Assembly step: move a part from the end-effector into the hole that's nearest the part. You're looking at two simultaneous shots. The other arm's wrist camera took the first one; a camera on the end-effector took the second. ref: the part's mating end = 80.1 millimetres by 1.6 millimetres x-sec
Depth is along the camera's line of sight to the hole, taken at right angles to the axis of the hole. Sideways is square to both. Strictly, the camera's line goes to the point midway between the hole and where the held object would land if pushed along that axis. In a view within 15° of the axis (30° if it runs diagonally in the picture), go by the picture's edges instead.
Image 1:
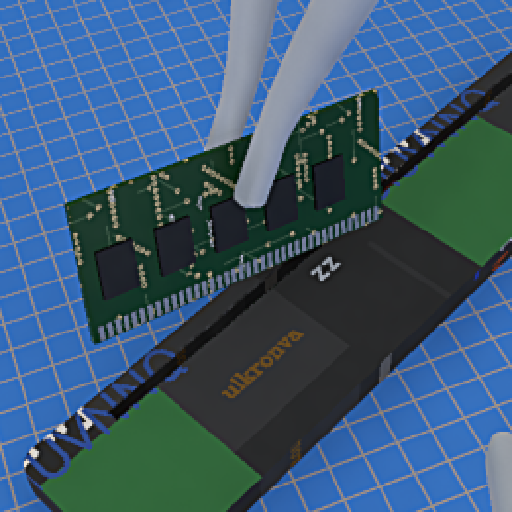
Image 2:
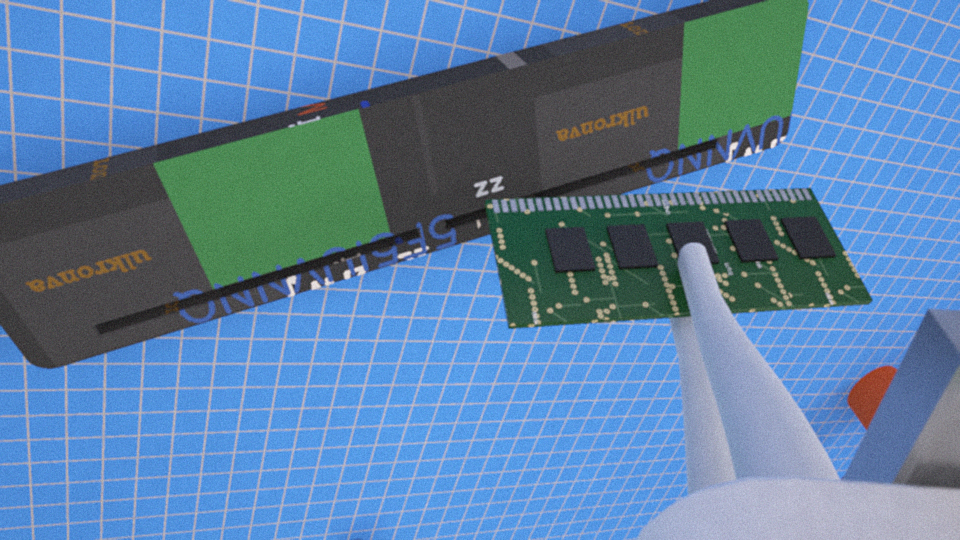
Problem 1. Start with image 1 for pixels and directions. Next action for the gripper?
Swing the part's tail end 21 degrees to the near side, pivoting on its leading end. Twist it 9 degrees counterclockwise, as seen from its tail end. Shift the part 4.7 mm left and 10.7 mm to the far side. Then slide it straight in.
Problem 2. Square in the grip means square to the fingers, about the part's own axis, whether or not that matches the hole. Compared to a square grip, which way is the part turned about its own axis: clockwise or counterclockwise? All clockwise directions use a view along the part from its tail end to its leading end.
Clockwise
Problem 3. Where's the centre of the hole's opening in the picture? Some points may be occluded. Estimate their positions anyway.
[231, 314]
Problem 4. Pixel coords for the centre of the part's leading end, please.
[247, 275]
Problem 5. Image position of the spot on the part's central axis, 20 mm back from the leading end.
[238, 197]
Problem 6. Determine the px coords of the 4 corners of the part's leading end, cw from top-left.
[99, 339], [372, 218], [376, 220], [103, 342]
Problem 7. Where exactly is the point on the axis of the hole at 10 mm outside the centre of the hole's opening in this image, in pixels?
[229, 290]
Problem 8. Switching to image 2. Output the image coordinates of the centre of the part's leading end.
[653, 195]
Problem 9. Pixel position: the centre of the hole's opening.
[586, 183]
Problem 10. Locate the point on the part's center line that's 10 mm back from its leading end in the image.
[665, 228]
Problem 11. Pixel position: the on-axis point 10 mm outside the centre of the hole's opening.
[603, 200]
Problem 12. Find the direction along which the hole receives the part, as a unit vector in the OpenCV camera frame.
[-0.32, -0.56, 0.77]
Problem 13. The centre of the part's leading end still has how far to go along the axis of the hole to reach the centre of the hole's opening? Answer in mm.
28.8 mm
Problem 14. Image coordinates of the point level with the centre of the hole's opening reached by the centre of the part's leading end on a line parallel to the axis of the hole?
[598, 143]
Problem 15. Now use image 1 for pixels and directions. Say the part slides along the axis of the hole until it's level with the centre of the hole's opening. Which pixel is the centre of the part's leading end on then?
[252, 347]
